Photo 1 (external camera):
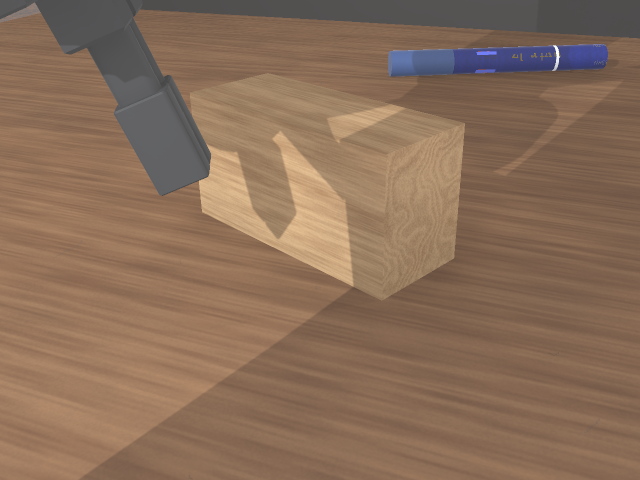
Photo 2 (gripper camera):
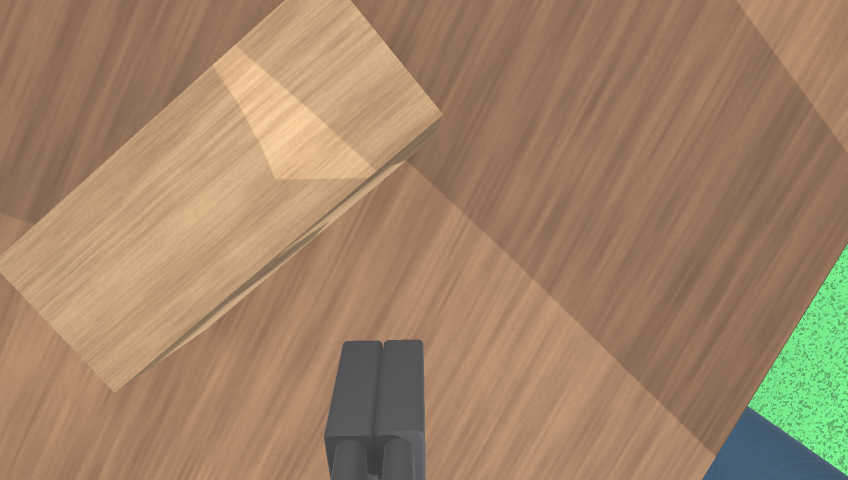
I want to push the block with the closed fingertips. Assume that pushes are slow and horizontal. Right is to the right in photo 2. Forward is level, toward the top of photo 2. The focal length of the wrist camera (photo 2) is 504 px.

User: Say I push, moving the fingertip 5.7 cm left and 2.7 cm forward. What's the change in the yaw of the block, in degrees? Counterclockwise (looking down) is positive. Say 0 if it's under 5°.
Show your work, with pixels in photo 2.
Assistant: The push goes from (384, 365) to (135, 253).
In photo 2, it goes mostly left.
The center of mass is at (252, 188). Projected to the push's height, it's at (229, 189).
The push's line passes below the center of mass.
Pushing left, below the center of mass, turns it clockwise.
Answer: -32
